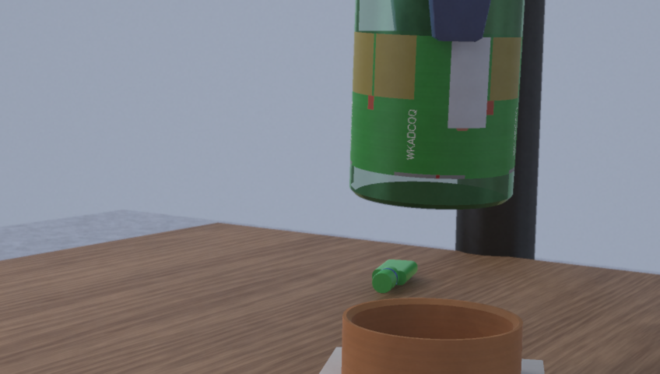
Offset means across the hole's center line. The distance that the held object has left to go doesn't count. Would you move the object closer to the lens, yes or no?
No
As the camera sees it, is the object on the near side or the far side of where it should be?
the near side
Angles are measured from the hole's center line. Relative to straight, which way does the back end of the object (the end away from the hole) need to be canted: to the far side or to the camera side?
Far side
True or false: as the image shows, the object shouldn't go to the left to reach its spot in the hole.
True
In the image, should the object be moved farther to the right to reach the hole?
Yes
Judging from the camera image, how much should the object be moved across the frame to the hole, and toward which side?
2 mm toward the right
